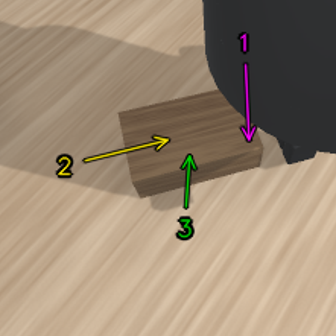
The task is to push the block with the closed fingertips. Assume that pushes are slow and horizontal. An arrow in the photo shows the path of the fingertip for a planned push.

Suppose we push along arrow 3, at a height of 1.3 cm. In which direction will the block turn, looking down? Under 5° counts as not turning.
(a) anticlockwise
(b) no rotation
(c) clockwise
b
